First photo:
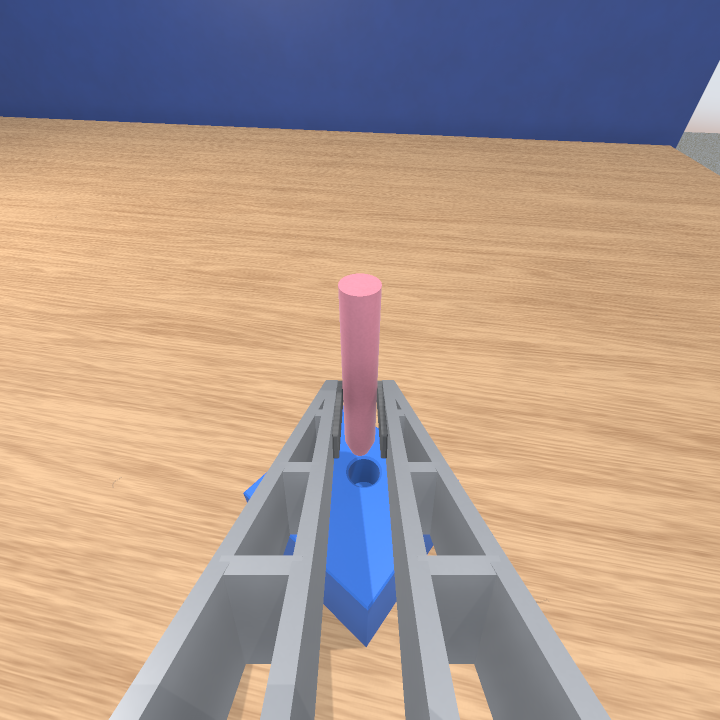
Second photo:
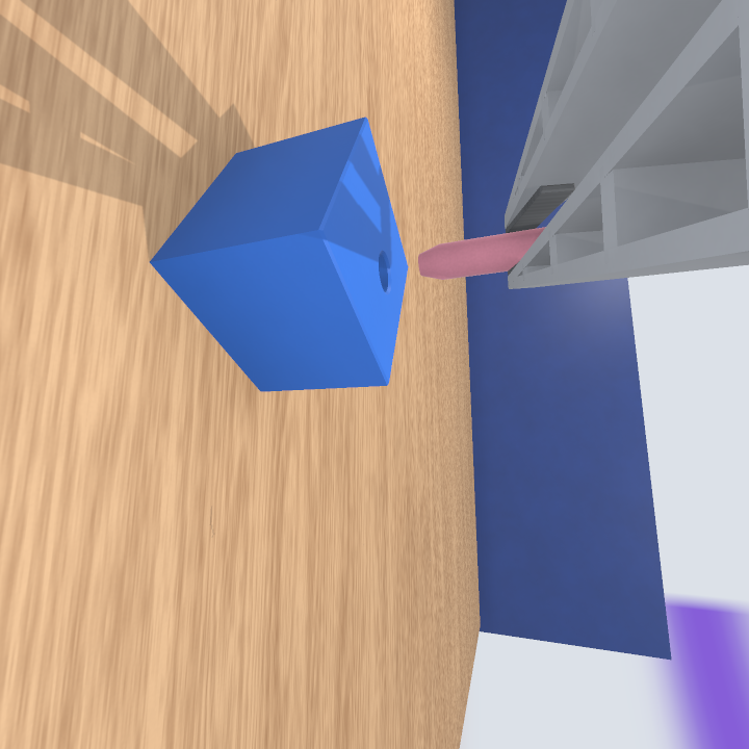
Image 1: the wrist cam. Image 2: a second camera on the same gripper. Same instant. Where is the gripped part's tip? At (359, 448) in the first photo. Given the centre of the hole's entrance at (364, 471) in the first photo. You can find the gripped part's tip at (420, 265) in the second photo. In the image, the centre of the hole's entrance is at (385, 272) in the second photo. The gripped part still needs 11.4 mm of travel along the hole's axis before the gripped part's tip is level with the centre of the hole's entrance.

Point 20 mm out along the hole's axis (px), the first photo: (364, 441)
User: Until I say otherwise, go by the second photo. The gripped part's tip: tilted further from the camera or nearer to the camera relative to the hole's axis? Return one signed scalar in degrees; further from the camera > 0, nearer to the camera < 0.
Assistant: 0
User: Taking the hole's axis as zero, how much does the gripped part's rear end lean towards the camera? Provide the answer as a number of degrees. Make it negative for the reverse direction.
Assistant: 0
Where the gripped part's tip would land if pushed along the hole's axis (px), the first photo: (359, 464)
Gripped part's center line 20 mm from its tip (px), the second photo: (483, 255)
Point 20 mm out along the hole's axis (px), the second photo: (445, 264)
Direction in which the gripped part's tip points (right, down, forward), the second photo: [-0.95, 0.06, 0.32]
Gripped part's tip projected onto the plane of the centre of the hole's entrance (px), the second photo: (387, 269)
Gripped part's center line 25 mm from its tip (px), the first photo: (359, 405)
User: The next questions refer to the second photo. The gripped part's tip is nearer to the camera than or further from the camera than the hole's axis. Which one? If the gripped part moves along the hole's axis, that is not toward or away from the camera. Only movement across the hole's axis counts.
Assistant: Further
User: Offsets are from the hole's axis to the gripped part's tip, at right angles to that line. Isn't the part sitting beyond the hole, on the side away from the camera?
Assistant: Yes
